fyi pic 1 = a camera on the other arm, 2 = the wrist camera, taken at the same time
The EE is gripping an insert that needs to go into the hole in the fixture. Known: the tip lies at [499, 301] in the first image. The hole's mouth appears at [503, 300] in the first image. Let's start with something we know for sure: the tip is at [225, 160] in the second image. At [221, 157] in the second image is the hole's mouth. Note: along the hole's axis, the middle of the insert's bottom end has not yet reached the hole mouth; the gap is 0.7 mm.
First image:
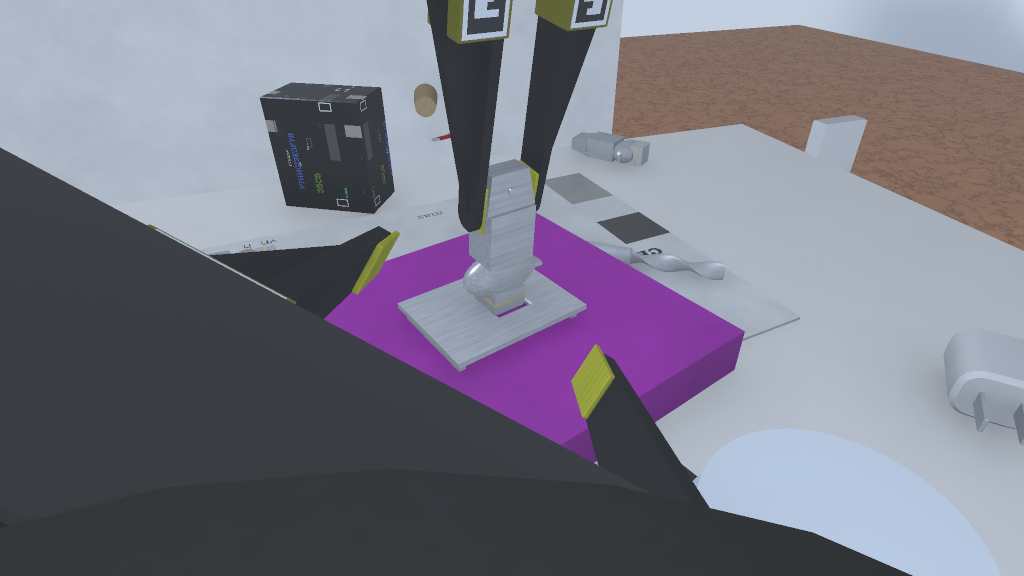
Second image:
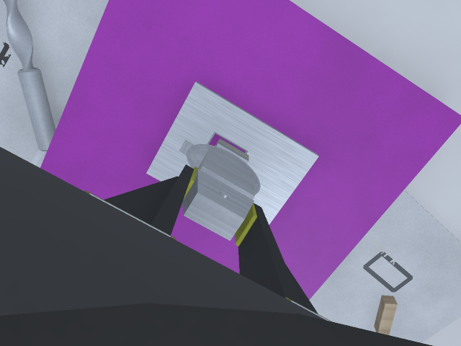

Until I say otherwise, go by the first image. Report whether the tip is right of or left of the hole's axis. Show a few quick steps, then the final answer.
Tip at [499, 301], hole at [503, 300]
Gap along the axis ≈ 0.7 mm
Pushed straight in, it lands at [499, 302]
Its miss has a component of 4.4 px left
Scale that way ≈ 2.34 px/mm
Offset = 4.4 / 2.34 = 1.9 mm
Final answer: left

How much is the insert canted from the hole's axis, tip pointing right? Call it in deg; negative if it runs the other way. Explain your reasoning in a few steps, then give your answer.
Tip at [499, 301]
50 mm back along its center line: [503, 195]
If it were straight, that would be at [496, 192]
The difference has a component of 6.5 px right
At about 2.65 px/mm, that's 6.5 / 2.65 = 2.5 mm
Its tail end leans asin(2.5 / 50) = 3° that way, so its tip points left
Final answer: -3

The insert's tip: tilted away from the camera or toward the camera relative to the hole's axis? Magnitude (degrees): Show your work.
If it were straight, the insert would be seen about 55° from end-on
It's seen about 53° from end-on
Its tail end leans 55 - 53 = 2° toward the camera, so its tip points away from the camera
Final answer: away, 2°

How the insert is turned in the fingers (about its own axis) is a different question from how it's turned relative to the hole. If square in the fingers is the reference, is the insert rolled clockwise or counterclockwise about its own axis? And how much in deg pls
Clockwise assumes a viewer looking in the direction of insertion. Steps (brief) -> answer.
Across its tip, its midline runs from [485, 306] to [513, 295]
Square in the fingers, that would run from [485, 306] to [513, 295]
So it's rolled about 0°
Final answer: 0°

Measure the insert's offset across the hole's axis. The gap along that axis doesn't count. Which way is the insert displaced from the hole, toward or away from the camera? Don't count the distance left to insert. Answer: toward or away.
toward

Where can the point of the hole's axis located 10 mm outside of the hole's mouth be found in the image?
[503, 281]

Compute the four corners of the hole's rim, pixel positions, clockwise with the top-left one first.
[477, 298], [507, 286], [530, 302], [499, 316]

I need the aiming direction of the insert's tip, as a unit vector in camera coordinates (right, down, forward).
[-0.05, 0.81, 0.58]

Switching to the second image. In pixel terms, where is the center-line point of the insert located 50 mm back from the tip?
[217, 203]

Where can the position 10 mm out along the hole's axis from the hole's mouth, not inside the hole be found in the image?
[219, 165]

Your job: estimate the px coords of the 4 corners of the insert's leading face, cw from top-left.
[220, 139], [247, 155], [231, 180], [204, 165]

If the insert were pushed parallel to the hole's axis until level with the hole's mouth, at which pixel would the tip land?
[226, 159]

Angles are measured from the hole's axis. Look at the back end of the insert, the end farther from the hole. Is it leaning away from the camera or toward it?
Toward it
